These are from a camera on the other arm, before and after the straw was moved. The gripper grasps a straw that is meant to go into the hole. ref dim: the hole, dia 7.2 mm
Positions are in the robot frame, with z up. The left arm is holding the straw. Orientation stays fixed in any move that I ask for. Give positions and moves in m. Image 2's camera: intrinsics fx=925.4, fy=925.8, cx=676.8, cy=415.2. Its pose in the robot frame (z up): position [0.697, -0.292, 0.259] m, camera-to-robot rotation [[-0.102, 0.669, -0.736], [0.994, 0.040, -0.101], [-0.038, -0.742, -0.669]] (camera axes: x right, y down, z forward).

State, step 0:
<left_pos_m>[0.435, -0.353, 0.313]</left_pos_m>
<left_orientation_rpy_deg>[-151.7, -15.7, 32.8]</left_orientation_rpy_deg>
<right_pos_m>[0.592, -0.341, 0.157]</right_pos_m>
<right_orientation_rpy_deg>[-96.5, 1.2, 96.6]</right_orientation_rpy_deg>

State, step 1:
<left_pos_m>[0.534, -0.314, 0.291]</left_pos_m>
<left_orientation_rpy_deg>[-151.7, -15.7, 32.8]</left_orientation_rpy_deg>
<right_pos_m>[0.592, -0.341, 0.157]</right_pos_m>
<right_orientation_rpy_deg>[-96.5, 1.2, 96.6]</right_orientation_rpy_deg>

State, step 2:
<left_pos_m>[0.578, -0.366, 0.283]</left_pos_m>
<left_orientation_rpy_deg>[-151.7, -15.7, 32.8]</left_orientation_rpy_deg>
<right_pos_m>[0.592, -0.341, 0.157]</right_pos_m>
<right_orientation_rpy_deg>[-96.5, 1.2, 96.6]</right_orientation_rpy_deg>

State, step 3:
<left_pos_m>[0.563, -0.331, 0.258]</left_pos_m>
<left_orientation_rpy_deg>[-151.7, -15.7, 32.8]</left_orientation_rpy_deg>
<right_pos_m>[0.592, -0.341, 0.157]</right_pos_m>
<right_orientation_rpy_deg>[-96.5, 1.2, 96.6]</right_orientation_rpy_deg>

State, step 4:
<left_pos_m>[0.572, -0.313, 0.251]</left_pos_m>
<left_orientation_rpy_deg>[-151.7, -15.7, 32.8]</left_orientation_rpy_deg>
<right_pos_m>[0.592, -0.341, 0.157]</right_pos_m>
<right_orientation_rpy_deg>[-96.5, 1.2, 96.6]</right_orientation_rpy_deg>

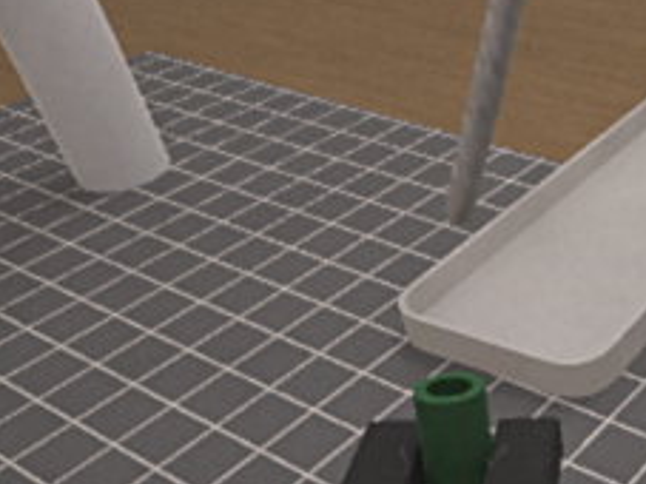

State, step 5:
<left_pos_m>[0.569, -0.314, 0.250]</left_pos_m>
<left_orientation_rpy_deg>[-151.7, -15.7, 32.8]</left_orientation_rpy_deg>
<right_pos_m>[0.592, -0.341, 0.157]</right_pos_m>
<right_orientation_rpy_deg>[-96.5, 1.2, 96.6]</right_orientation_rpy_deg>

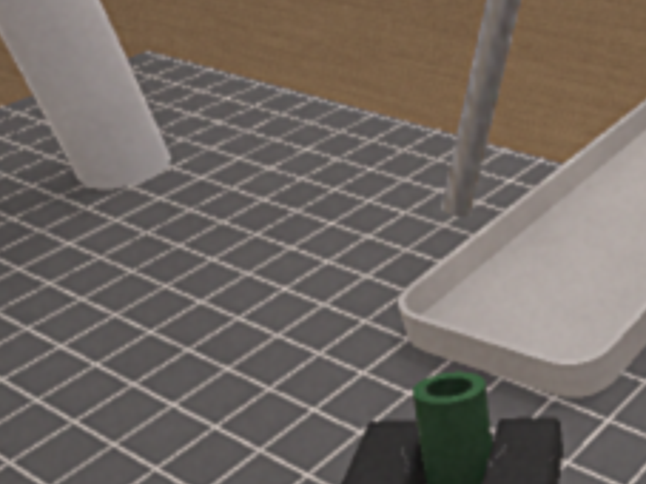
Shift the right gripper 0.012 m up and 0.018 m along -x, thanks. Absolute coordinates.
[0.574, -0.341, 0.169]
